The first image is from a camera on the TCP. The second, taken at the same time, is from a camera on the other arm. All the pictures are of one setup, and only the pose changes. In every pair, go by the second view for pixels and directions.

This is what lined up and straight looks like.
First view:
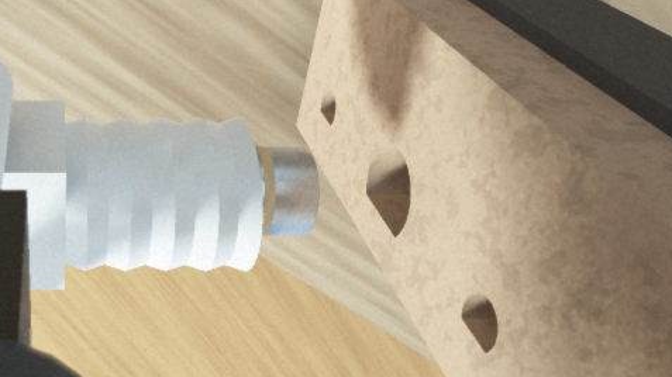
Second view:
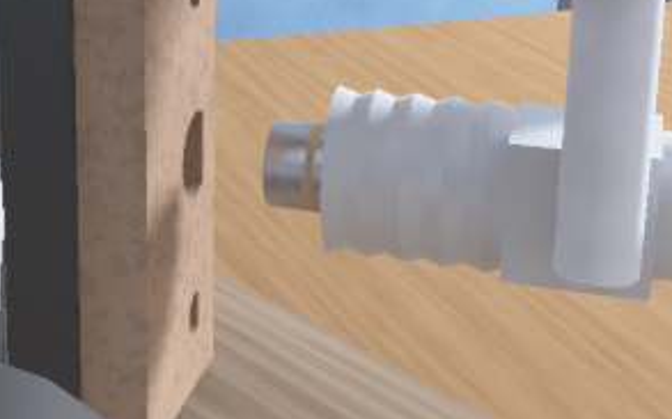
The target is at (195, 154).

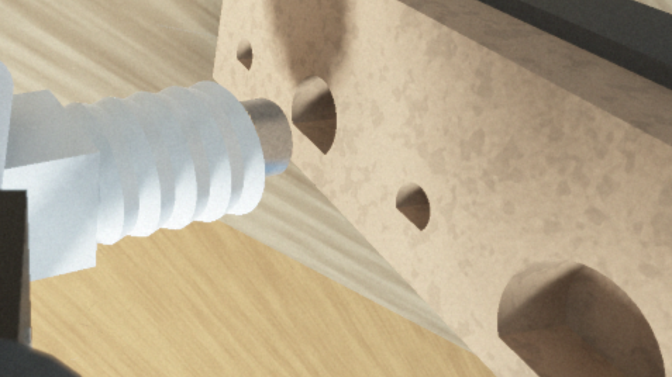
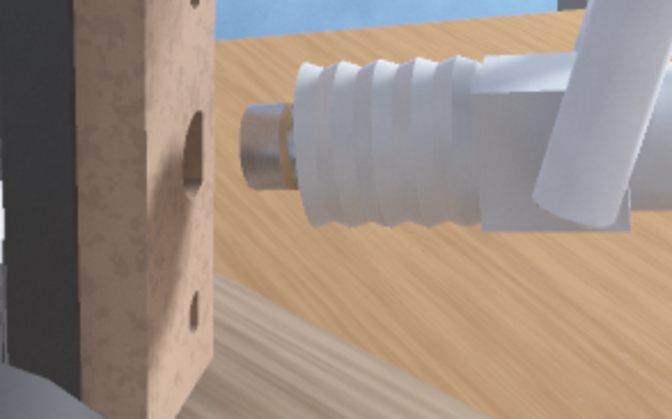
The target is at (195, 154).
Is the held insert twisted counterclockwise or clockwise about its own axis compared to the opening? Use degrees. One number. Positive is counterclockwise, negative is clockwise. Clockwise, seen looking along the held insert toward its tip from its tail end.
0

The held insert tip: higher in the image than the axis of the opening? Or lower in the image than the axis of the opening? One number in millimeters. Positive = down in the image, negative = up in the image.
-3
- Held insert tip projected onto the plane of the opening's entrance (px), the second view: (199, 142)

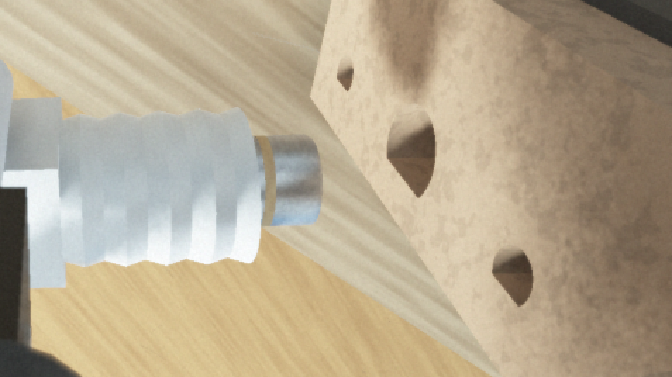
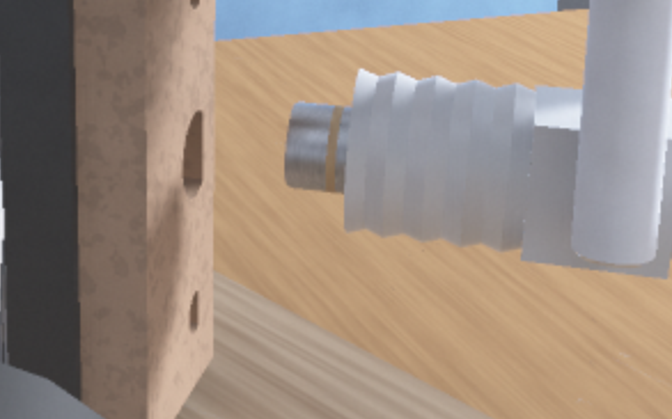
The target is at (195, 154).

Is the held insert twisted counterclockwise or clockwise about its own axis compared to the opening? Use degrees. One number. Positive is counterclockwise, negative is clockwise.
0

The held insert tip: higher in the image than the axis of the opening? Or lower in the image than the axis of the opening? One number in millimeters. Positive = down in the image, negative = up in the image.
-4
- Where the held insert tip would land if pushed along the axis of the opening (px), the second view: (202, 135)

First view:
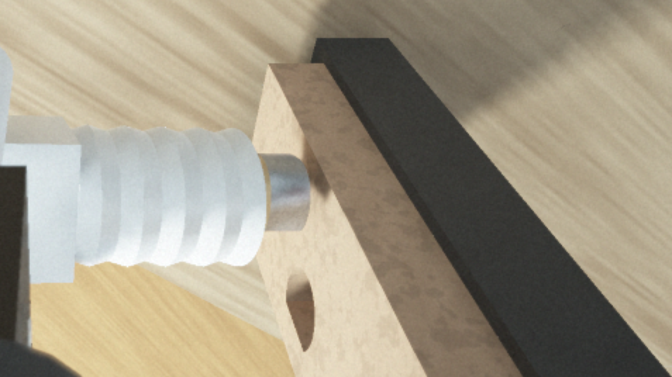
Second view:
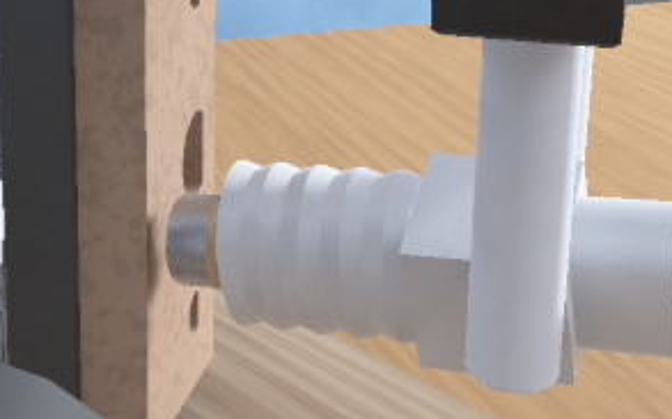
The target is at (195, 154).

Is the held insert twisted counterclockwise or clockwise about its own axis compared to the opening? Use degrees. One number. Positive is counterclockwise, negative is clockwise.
22

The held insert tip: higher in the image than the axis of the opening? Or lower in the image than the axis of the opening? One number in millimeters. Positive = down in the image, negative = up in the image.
16
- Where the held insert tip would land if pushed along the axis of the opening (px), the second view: (157, 234)

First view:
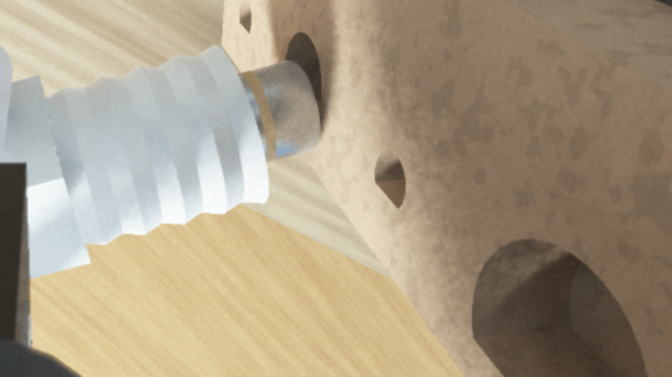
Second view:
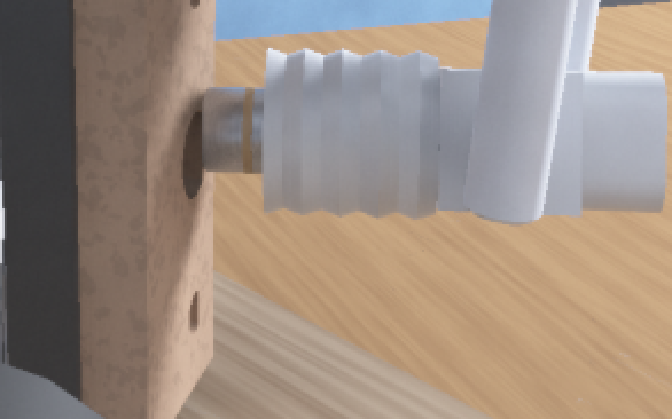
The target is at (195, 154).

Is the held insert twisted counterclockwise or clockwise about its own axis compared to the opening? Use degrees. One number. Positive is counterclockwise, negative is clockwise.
-16

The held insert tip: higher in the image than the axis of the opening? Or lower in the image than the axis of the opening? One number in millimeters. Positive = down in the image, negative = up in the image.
-5
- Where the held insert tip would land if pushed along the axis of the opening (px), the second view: (199, 128)

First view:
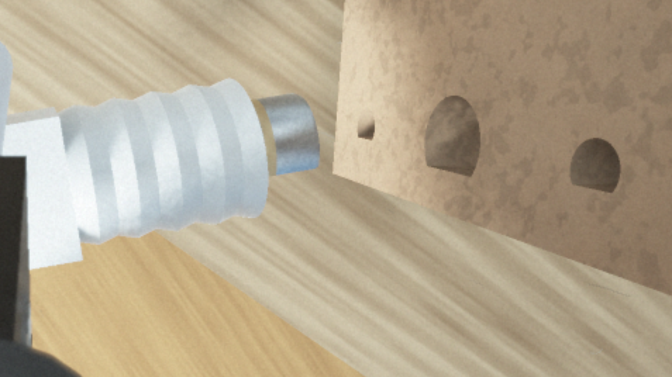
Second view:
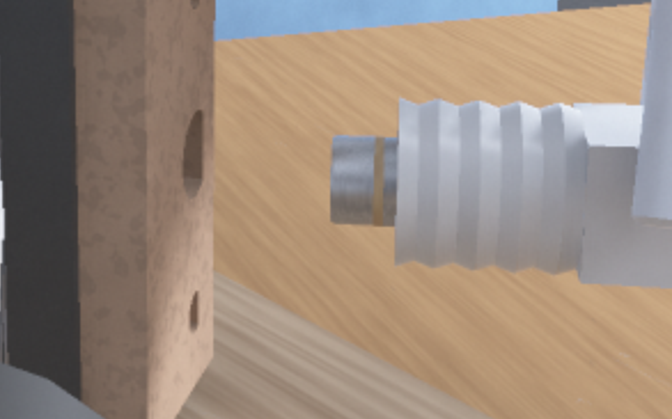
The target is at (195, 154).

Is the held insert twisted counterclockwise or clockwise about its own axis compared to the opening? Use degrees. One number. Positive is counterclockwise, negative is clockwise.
0

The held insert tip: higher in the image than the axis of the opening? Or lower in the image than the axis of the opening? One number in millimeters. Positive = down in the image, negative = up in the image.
2
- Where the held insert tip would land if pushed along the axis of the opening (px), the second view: (194, 163)
